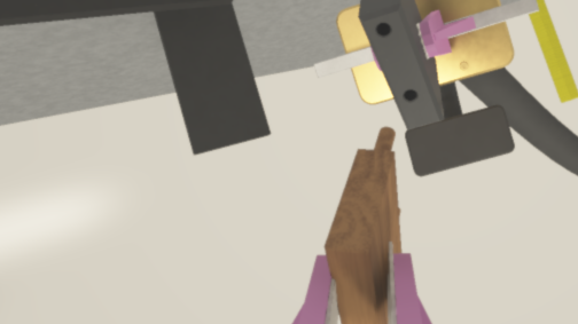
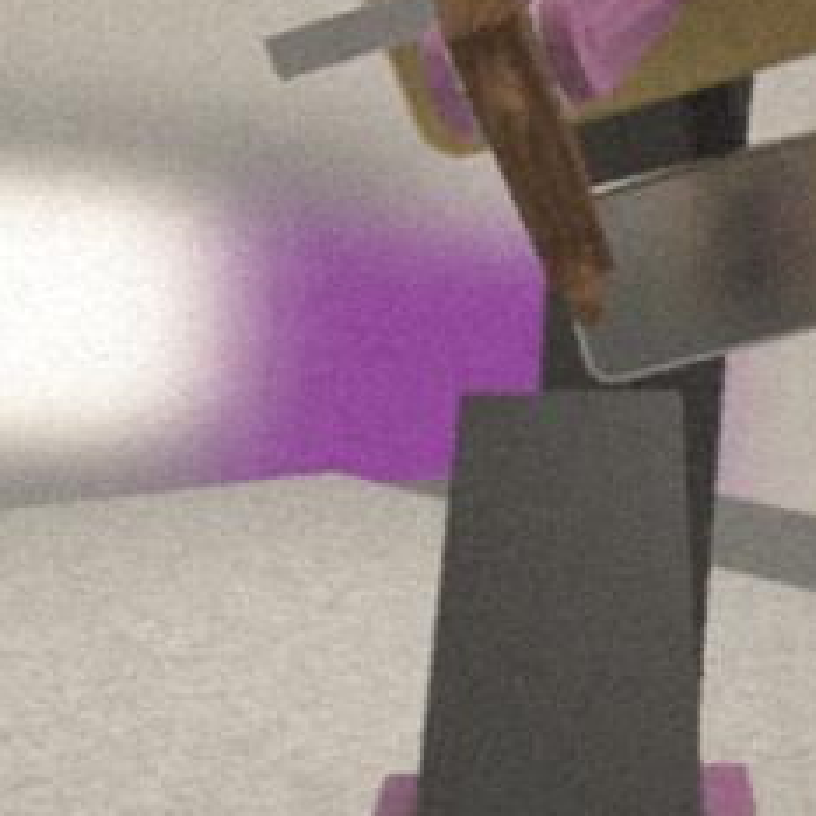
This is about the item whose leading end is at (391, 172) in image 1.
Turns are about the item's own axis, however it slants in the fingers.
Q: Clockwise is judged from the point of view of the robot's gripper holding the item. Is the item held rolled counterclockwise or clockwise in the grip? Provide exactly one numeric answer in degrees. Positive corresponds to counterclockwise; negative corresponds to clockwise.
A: 5

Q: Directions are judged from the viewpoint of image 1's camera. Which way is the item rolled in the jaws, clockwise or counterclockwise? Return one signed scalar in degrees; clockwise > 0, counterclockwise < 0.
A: -5

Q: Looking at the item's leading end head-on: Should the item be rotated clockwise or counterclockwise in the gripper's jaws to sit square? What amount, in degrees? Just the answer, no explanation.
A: 5 degrees counterclockwise

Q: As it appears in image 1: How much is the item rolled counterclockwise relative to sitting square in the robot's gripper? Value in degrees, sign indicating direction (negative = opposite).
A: 5
